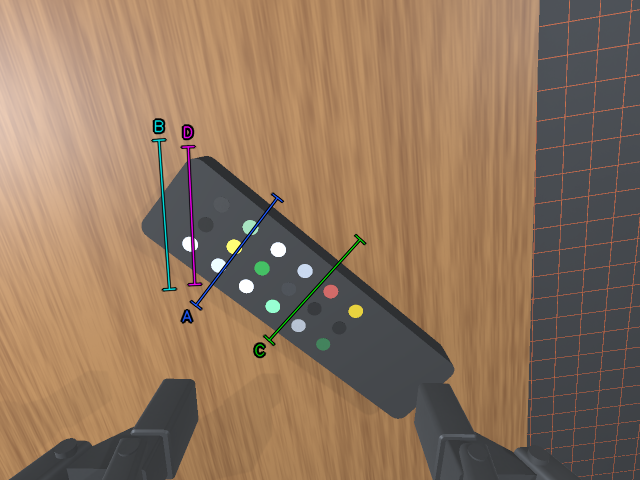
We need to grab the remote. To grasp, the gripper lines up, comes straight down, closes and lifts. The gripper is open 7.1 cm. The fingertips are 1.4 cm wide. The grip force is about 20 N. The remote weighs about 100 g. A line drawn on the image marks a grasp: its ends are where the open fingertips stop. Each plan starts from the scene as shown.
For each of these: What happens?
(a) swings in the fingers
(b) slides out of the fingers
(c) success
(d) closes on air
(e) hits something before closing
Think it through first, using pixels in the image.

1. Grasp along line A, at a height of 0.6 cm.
Open fingertips: (196, 305) and (277, 197)
Way in: clear.
The fingers overlap it by 1.2 cm from their tips.
Width at the pads: 4.3 cm
Once gripped, the pads press on it head-on.
Weight: about 100 g
Center of mass: (308, 295), 4.2 cm horizontally from the middle of where it's gripped
The pads can hold that.
Answer: c

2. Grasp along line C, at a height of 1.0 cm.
Open fingertips: (269, 340) and (360, 239)
Way in: clear.
The fingers overlap it by 0.8 cm from their tips.
Width at the pads: 4.3 cm
Once gripped, the pads press on it head-on.
Weight: about 100 g
Center of mass: (308, 295), 0.1 cm horizontally from the middle of where it's gripped
The pads can hold that.
Answer: c
